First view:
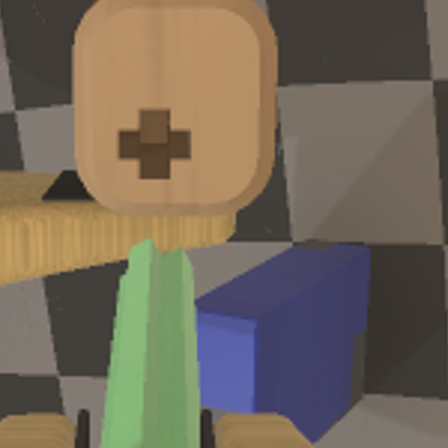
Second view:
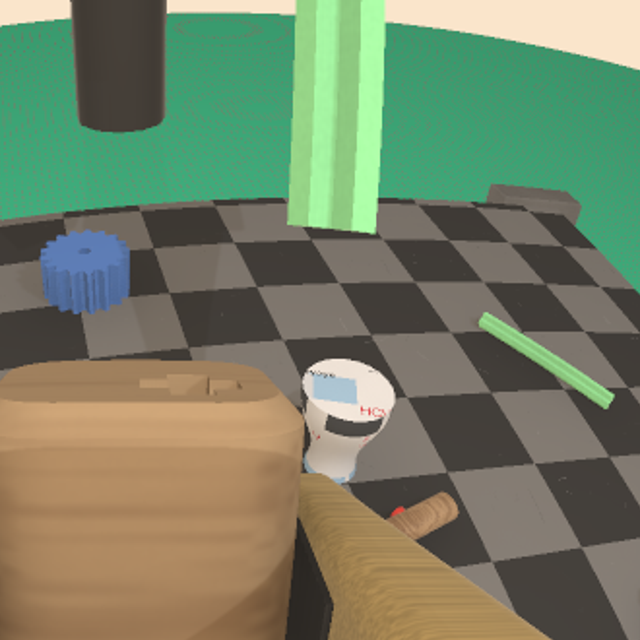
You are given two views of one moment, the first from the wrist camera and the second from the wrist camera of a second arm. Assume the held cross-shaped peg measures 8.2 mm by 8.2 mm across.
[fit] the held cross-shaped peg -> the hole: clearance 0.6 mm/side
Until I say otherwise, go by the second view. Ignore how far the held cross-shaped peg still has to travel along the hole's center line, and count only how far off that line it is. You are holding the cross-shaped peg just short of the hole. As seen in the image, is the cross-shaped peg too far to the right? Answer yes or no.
Yes
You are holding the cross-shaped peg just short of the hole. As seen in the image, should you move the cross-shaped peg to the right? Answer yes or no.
No
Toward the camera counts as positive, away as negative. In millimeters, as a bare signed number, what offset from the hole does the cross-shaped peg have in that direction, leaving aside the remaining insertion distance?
-2
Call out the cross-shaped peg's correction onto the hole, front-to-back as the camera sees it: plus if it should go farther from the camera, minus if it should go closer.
-2 mm
